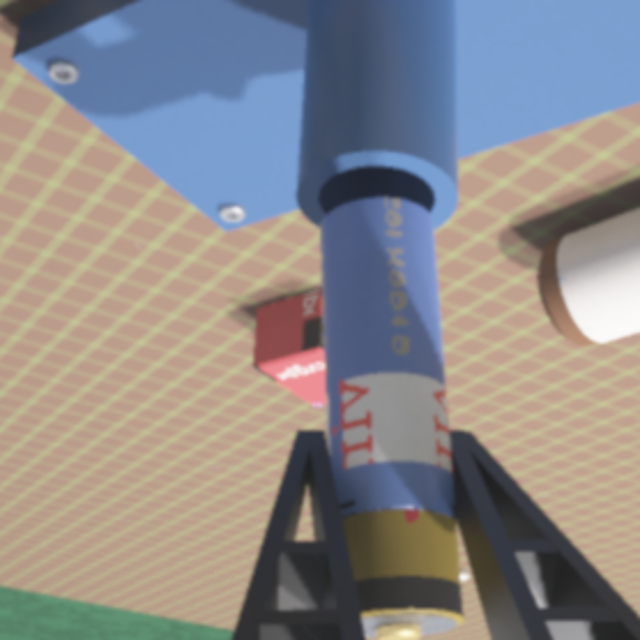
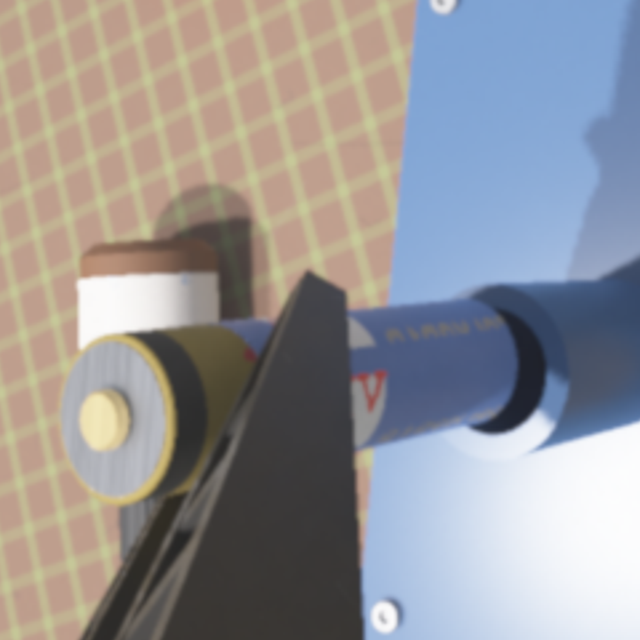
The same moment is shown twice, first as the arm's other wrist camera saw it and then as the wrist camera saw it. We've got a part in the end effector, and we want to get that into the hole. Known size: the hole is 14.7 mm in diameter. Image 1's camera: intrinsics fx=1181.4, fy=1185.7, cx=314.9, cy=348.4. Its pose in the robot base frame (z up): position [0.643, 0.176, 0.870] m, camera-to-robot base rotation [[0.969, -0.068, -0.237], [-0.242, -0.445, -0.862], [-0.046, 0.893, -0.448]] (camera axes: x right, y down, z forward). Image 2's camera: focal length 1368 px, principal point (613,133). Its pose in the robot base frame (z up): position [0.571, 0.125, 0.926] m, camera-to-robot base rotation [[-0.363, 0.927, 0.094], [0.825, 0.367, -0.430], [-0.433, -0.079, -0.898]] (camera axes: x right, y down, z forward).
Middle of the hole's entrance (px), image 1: (376,199)
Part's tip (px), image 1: (376,224)
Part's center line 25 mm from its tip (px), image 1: (386,411)
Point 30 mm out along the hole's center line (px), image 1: (370,421)
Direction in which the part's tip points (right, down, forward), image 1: [-0.03, -0.91, 0.41]
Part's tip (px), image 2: (467,360)
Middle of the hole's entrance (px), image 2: (491,371)
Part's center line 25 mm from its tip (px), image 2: (317,385)
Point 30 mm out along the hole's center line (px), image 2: (331,395)
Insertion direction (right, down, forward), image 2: [0.43, 0.08, 0.90]
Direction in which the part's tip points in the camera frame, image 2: [0.50, 0.05, 0.86]
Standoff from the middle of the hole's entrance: 2.2 mm
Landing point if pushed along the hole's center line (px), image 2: (477,359)
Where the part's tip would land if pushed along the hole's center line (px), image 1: (376,210)
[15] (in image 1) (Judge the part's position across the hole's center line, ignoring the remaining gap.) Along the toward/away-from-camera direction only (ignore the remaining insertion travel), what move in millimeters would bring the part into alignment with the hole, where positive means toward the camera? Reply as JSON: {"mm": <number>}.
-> {"mm": 2.3}
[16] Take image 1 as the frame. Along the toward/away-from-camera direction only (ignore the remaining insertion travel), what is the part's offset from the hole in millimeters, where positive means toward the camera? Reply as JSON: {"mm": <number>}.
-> {"mm": -2.3}
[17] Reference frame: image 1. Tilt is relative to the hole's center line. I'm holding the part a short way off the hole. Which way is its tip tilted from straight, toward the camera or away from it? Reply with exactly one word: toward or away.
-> toward
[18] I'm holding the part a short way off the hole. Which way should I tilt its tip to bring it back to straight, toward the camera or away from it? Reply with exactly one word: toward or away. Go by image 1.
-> away
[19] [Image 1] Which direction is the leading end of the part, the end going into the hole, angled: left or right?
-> left
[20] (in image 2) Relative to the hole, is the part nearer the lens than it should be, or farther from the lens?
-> Farther
